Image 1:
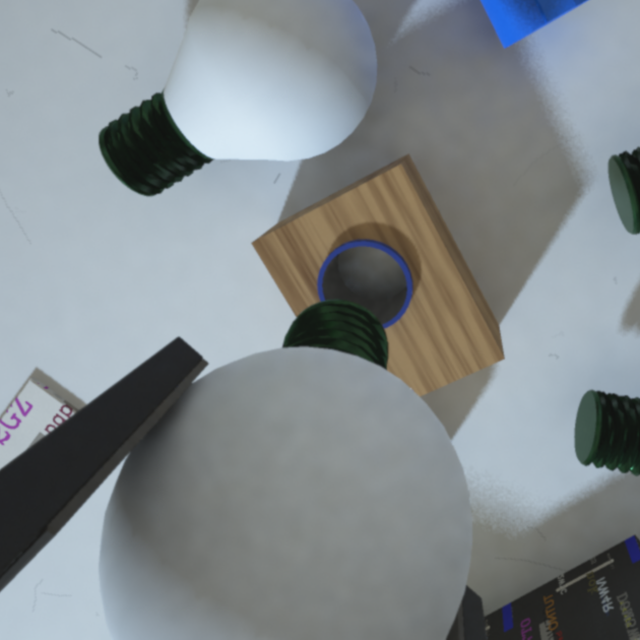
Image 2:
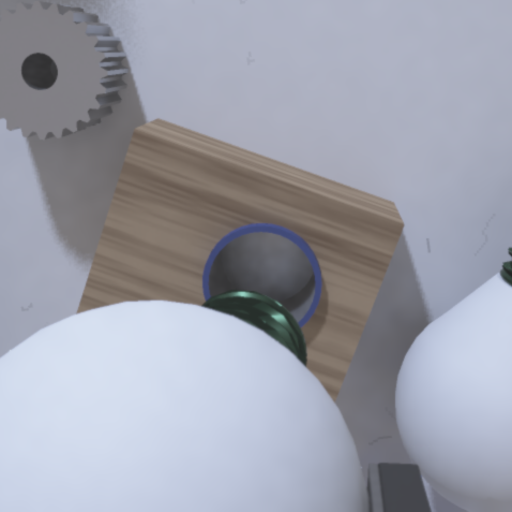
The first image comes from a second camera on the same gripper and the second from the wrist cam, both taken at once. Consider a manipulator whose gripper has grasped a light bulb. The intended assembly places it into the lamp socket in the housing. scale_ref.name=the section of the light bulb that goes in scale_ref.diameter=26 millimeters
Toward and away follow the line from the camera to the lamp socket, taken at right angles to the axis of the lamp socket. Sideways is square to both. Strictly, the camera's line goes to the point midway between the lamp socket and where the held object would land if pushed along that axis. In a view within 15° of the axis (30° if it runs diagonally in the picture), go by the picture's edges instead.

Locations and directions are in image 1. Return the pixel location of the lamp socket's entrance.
(364, 287)
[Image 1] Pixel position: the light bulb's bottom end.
(338, 343)
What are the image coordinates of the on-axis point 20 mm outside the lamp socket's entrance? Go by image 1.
(353, 310)
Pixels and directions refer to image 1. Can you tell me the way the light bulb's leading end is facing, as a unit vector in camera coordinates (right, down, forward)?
[-0.01, -0.35, 0.94]
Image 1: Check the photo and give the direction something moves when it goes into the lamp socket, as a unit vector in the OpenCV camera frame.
[0.07, -0.27, 0.96]
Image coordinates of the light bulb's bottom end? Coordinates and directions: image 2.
(245, 350)
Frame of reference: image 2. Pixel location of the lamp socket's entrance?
(261, 284)
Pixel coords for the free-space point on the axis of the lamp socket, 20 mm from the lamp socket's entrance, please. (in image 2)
(255, 310)
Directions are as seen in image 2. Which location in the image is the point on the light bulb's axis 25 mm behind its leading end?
(214, 405)
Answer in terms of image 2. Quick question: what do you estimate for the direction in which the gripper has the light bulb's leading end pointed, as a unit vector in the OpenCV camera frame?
[0.14, -0.17, 0.97]
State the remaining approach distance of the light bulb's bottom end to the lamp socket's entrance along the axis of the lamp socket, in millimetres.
43 mm
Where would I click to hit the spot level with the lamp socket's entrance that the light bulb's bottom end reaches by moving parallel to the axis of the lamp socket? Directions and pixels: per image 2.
(261, 284)
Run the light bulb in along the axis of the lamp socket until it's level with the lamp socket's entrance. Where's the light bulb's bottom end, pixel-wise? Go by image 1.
(364, 287)
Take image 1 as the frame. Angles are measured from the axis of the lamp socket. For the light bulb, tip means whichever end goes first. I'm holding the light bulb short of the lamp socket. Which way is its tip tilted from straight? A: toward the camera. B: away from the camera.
A
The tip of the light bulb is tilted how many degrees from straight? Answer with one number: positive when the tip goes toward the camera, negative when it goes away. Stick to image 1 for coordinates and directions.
+3°
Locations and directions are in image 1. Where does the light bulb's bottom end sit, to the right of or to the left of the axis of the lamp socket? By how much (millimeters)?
0 mm
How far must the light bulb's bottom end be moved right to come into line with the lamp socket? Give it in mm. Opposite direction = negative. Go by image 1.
0
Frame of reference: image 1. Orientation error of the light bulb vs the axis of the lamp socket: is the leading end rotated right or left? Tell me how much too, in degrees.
Left, 6 deg
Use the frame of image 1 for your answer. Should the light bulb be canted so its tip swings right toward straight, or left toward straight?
Right
